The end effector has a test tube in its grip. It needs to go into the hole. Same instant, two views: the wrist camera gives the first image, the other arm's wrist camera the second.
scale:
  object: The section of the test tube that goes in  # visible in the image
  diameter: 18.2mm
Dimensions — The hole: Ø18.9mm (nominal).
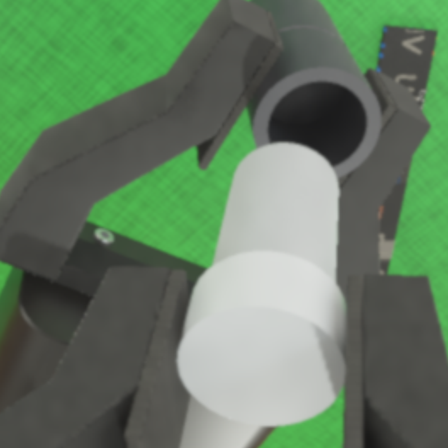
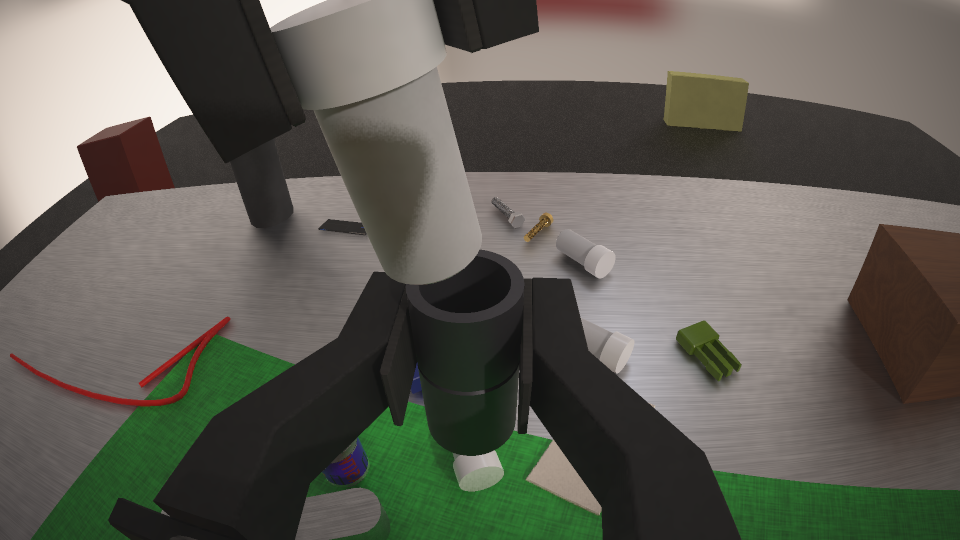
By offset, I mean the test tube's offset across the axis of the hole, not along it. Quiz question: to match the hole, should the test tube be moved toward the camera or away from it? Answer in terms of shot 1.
Toward it
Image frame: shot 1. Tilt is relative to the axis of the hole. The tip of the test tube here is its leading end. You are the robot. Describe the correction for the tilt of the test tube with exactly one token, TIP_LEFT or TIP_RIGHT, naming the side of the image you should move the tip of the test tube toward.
TIP_LEFT
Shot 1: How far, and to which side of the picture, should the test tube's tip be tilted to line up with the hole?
12.0° to the left
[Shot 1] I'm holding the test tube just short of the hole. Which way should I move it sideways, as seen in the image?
Right.
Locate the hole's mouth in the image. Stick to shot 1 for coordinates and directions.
(317, 127)
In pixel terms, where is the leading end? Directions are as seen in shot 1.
(285, 186)
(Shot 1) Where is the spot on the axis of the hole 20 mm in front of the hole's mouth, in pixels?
(339, 183)
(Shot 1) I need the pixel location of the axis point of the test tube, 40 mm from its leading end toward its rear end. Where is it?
(263, 347)
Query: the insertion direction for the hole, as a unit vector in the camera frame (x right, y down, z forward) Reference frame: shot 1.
[-0.16, -0.60, 0.79]
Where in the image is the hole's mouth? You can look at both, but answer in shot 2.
(464, 282)
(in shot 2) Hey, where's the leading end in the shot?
(432, 251)
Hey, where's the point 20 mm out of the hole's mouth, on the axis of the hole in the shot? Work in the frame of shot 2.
(461, 194)
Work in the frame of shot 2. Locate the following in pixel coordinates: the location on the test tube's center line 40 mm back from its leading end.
(355, 28)
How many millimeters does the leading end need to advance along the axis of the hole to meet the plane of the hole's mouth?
12.9 mm
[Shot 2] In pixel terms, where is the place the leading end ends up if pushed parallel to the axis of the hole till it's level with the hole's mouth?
(437, 306)
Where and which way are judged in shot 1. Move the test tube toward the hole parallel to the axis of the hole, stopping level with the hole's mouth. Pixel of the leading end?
(275, 150)
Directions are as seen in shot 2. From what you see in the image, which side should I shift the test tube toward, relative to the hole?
The right
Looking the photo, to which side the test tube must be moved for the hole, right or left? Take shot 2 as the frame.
Right
